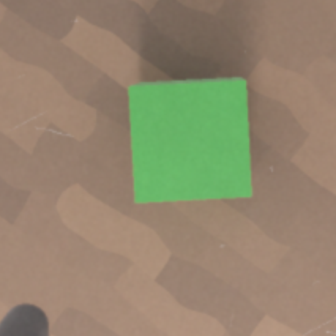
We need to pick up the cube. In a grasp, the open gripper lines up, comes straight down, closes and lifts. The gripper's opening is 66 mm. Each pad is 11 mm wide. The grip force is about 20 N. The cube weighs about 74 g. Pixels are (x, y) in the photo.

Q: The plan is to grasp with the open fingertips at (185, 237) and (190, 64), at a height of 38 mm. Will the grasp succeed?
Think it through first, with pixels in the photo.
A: Way in: clear.
The fingers overlap it by 6 mm from their tips.
Width at the pads: 43 mm
Once gripped, the pads press on it about 5° from head-on.
Weight: about 74 g
Center of mass: (191, 135), 1 mm horizontally from the middle of where it's gripped
The pads can hold that.
Answer: Yes.
